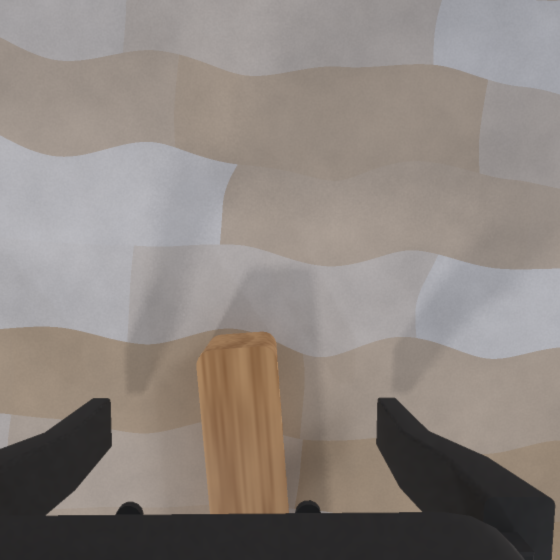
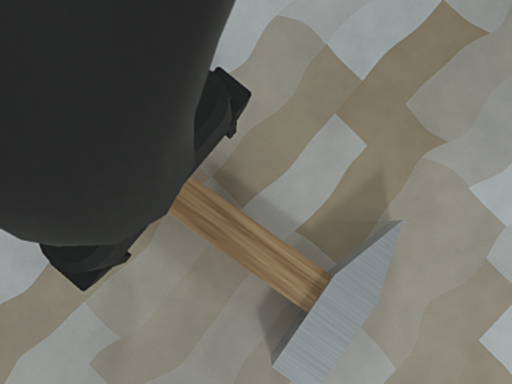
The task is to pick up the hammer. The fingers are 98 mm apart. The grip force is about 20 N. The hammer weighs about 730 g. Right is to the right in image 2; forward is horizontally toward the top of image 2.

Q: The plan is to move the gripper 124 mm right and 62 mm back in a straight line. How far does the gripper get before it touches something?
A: About 113 mm
